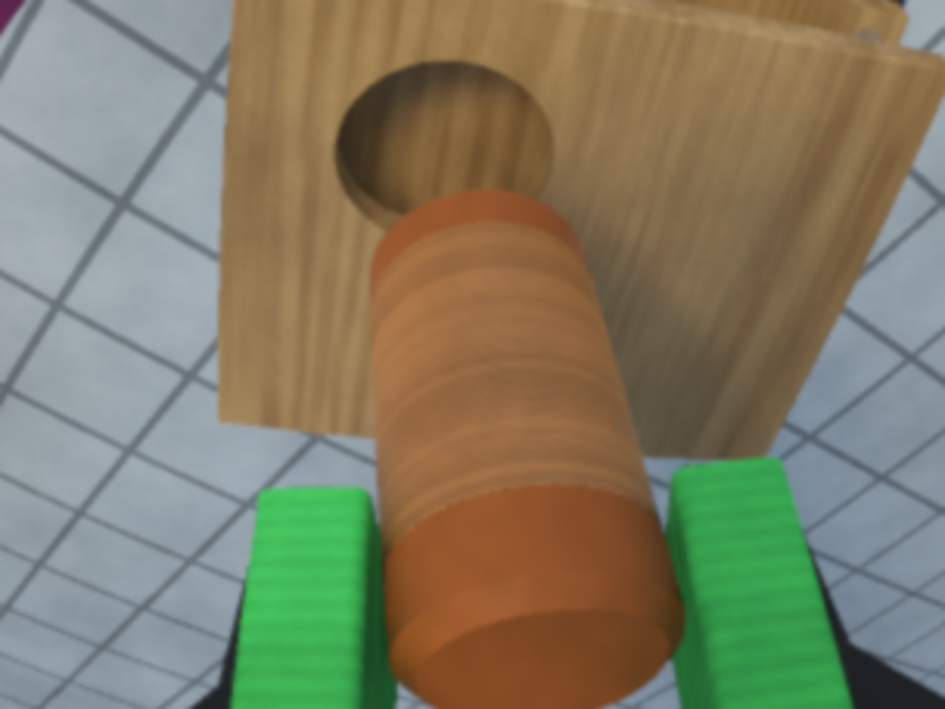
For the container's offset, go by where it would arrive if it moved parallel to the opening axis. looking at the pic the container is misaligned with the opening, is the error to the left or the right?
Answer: to the right
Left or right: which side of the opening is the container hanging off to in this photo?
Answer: right
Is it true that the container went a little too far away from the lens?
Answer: Yes
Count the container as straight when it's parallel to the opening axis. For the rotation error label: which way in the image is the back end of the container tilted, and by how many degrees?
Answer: Right, 3°
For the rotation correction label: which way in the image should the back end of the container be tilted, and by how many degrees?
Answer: Left, 3°
